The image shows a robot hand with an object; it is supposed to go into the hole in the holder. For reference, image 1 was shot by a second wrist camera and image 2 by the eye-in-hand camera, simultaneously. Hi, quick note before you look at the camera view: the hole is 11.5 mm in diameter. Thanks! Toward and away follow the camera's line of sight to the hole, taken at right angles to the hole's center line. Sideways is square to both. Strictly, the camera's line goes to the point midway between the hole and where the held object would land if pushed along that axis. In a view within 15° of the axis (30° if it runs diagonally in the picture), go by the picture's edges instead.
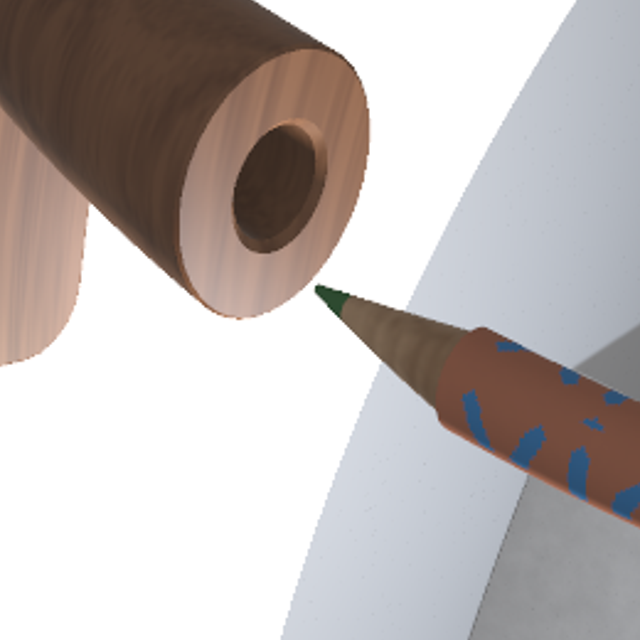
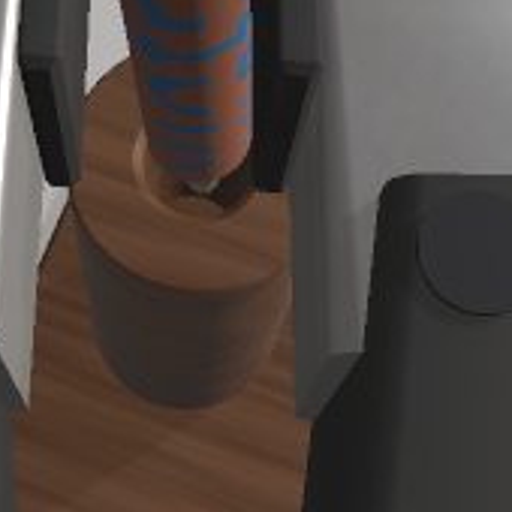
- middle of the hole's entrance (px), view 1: [281, 187]
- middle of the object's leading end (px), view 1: [317, 288]
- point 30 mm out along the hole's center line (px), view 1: [526, 339]
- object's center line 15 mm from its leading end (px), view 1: [450, 369]
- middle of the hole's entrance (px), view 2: [198, 159]
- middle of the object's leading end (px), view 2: [203, 192]
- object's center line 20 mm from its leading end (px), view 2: [197, 117]
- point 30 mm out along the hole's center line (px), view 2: [208, 40]
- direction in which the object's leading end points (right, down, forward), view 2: [0.06, 0.46, 0.89]
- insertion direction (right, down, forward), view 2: [0.00, 0.47, 0.88]
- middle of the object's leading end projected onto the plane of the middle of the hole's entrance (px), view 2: [199, 231]
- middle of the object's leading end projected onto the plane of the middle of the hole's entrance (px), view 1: [225, 220]
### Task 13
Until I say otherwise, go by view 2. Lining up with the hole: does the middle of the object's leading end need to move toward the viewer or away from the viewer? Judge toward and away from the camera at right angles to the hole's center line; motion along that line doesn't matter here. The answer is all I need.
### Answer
away
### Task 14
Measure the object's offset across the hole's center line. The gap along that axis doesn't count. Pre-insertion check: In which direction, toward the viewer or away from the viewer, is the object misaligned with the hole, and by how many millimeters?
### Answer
Toward the viewer, 7.4 mm
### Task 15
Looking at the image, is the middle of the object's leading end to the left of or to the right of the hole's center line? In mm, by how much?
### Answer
right, 0.8 mm
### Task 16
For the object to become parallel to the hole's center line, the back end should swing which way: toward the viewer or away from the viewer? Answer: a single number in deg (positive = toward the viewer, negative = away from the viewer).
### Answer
-1
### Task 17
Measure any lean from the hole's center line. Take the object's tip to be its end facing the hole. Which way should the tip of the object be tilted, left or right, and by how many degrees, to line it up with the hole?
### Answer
Left, 3 degrees
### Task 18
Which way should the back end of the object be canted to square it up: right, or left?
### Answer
It should be canted right.
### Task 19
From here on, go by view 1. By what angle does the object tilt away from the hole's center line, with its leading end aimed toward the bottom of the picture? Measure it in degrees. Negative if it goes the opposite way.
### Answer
+2
